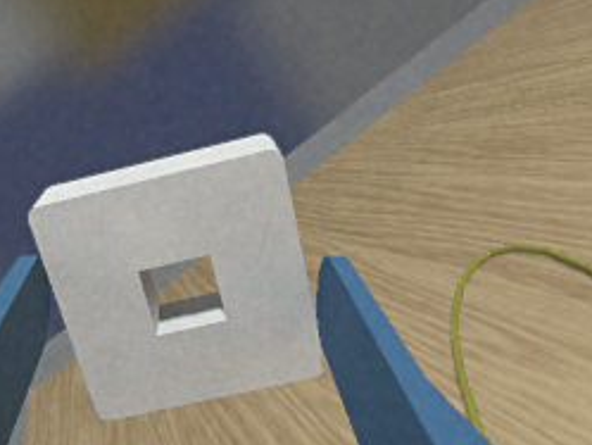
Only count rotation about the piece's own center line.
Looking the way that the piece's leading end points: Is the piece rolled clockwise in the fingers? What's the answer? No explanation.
no
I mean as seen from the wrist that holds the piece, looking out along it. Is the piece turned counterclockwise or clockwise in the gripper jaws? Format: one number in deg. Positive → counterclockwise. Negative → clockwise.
14
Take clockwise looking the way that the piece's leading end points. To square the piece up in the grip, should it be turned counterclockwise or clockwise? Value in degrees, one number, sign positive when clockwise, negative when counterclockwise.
14
